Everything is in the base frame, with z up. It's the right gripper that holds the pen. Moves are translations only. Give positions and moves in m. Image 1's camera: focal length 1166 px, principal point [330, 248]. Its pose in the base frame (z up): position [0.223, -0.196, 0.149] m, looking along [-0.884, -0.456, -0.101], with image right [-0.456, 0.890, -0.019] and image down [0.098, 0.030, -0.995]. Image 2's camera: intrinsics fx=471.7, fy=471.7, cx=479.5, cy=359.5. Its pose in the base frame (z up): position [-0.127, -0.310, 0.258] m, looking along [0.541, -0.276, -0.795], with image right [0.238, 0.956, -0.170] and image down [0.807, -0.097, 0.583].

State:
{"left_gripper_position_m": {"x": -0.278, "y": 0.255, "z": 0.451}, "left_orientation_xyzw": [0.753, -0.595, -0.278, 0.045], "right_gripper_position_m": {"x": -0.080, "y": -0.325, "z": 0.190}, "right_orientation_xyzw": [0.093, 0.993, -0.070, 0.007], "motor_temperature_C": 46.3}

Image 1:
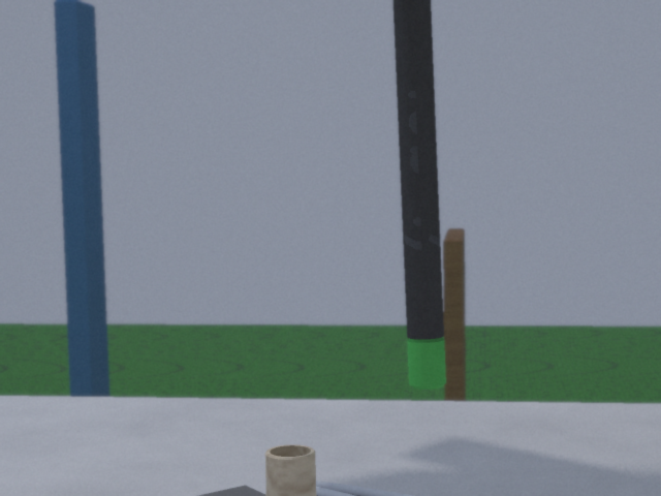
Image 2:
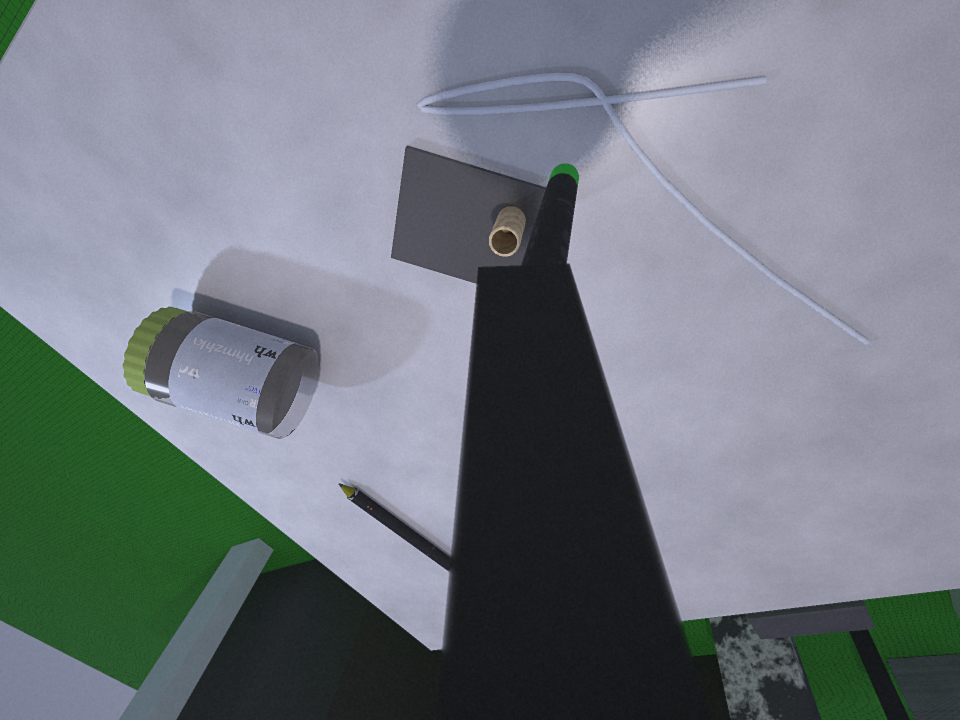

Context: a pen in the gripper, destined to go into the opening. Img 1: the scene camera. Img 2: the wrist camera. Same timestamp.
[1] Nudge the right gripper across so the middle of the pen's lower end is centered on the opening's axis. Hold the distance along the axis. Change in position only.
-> {"x": 0.026, "y": -0.031, "z": 0.000}
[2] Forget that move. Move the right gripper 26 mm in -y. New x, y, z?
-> {"x": -0.080, "y": -0.351, "z": 0.190}
